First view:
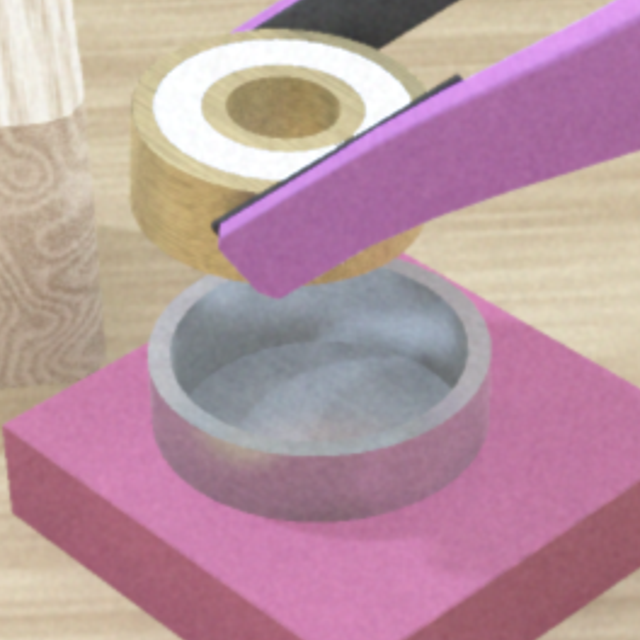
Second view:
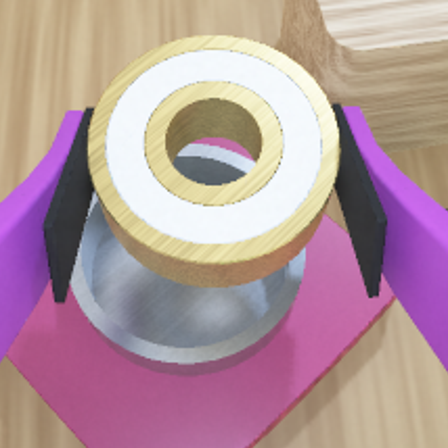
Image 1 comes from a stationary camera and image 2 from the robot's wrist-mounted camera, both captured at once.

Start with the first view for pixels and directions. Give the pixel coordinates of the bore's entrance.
(318, 347)

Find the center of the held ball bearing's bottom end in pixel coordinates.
(278, 198)

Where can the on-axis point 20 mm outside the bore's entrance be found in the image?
(315, 241)

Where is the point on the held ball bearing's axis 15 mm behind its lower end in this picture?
(282, 114)

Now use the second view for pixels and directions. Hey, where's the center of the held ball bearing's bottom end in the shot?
(213, 176)

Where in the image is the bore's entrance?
(185, 246)

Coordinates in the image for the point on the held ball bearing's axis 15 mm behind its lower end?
(213, 143)

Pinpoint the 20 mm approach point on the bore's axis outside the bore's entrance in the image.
(180, 209)

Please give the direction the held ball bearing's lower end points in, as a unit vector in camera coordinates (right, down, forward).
[-0.02, 0.53, 0.85]

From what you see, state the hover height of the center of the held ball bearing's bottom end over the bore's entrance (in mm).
23.5 mm

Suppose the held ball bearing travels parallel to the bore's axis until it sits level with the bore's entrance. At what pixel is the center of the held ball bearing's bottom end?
(214, 223)

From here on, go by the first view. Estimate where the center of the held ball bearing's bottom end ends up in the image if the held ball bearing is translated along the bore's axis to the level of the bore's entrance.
(282, 322)

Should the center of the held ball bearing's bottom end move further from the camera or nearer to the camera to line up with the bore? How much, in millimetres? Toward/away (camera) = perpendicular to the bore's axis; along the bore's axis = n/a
nearer, 6.7 mm

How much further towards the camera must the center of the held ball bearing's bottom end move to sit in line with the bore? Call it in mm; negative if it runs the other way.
6.7

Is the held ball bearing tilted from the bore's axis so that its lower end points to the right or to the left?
left

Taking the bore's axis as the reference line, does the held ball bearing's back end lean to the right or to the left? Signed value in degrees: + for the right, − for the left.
4

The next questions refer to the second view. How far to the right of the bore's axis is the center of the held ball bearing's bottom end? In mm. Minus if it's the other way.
6.8
